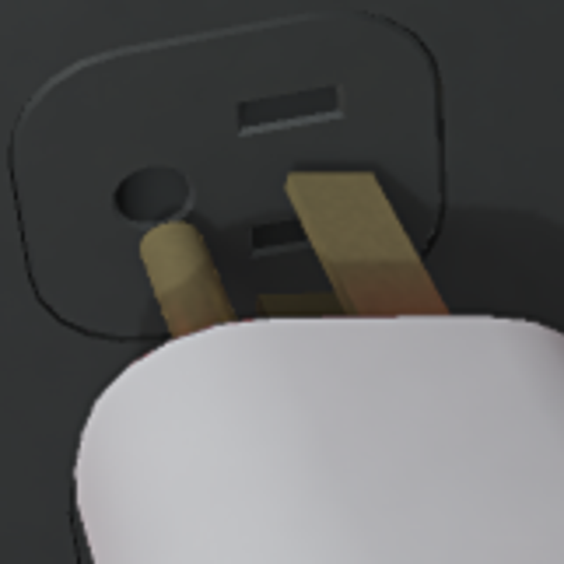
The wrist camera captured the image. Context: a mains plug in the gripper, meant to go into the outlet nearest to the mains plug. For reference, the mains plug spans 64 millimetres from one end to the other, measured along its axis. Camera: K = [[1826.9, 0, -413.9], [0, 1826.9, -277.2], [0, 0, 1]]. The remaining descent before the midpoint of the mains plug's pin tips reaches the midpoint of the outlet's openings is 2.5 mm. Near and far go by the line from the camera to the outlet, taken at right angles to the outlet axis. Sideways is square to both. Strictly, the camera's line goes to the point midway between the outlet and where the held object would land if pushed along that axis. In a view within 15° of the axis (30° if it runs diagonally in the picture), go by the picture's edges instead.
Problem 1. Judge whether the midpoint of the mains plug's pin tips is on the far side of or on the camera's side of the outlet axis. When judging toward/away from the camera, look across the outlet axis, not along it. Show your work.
Tip at [244, 239], outlet at [229, 185]
Gap along the axis ≈ 2.5 mm
Pushed straight in, it lands at [234, 216]
Its miss has a component of 31.7 px away from the camera
Scale that way ≈ 9.6 px/mm
Offset = 31.7 / 9.6 = 3.3 mm
Answer: far side
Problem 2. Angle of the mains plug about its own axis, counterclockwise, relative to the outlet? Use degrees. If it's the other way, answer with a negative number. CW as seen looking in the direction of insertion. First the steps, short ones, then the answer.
Across its tip, its midline runs from [139, 240] to [349, 237]
Matched to the outlet, that would run from [138, 258] to [351, 219]
So it's rolled about 14° clockwise
Answer: -14
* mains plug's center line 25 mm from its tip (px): [369, 520]
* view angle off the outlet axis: 45°
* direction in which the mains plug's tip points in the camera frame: [-0.02, -0.49, 0.87]
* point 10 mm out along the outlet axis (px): [271, 278]
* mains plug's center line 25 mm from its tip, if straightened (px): [367, 509]
